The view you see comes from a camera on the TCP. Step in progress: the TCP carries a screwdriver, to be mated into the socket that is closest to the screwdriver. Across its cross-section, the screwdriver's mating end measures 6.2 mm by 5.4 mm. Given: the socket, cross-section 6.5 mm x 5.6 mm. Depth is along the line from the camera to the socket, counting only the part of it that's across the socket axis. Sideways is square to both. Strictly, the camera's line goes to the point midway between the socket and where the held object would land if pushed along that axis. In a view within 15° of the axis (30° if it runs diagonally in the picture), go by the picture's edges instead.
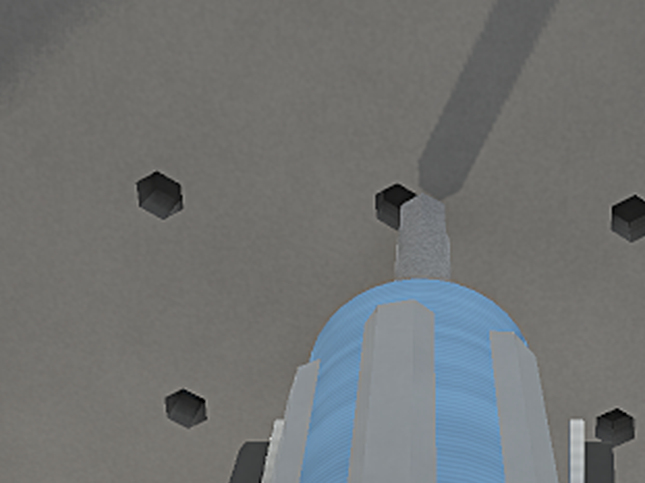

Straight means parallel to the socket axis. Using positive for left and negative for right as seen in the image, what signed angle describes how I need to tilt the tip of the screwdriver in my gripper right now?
-6°
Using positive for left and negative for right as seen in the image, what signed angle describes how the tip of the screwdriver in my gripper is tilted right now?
6°
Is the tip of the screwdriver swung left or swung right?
It's swung left.
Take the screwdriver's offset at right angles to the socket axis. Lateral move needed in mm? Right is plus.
-3.3 mm
